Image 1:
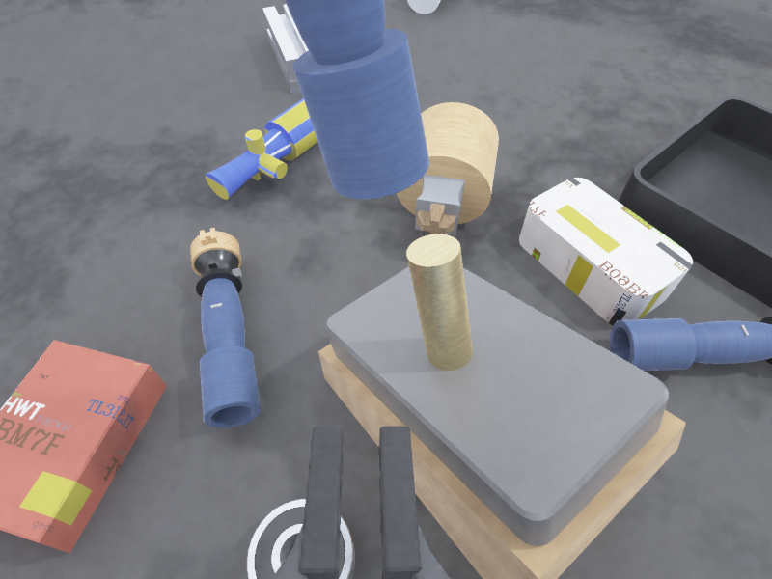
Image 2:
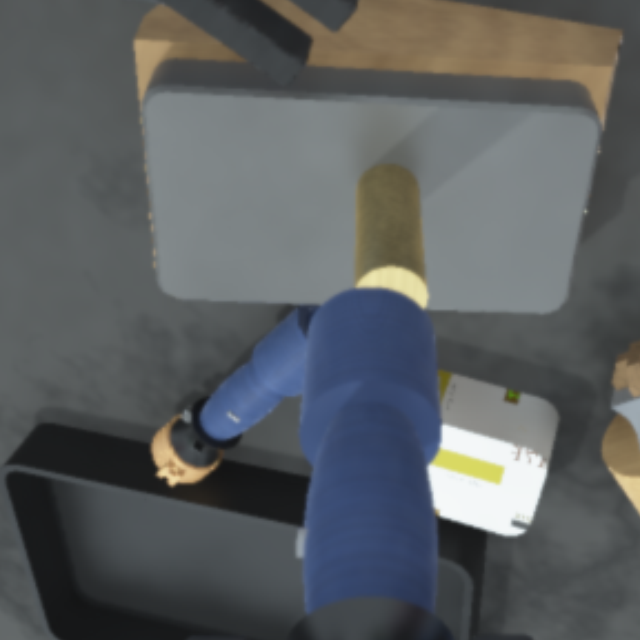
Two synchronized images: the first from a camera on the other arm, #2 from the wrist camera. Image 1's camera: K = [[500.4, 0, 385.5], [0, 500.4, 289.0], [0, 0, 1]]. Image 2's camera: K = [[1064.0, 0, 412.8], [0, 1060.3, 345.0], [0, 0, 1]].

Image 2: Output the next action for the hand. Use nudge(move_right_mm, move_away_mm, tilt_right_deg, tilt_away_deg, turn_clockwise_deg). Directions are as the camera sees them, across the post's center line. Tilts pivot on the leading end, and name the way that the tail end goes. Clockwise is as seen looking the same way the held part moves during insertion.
nudge(3.0, 11.6, 0, 2, 0)
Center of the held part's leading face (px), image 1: [380, 172]
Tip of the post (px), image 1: [433, 249]
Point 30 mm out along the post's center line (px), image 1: [412, 120]
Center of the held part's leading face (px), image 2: [371, 338]
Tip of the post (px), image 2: [390, 297]
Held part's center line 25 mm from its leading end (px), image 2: [370, 458]
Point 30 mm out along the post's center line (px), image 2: [394, 419]
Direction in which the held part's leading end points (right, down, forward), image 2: [-0.03, -0.59, 0.81]
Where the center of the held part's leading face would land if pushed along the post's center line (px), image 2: [371, 238]
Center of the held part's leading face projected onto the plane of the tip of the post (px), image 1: [404, 282]
